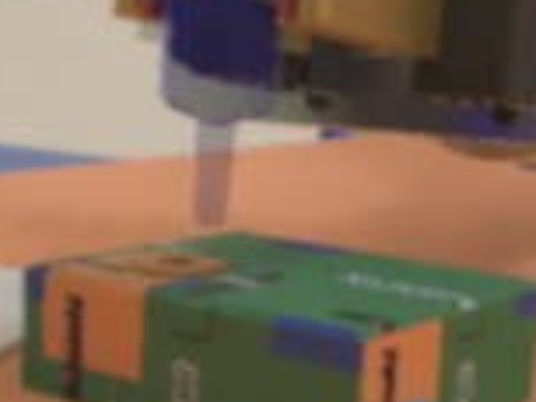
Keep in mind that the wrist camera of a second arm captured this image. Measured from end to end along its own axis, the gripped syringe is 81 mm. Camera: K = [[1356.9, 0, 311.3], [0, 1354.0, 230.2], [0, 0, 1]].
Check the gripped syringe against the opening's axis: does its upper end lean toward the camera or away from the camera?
toward
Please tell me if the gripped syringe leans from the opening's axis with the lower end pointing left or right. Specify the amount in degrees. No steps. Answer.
left, 2°
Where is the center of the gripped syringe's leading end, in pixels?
(209, 219)
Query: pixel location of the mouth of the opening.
(177, 261)
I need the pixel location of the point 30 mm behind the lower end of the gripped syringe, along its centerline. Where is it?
(225, 11)
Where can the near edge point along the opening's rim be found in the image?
(176, 265)
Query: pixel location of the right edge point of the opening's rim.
(198, 261)
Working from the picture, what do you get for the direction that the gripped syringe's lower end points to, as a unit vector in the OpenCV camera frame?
[-0.10, 0.87, 0.48]
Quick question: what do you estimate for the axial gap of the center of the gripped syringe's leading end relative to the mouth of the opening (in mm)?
6.0 mm
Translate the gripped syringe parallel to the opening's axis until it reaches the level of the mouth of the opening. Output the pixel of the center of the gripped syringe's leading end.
(207, 263)
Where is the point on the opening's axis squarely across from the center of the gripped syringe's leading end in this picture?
(178, 217)
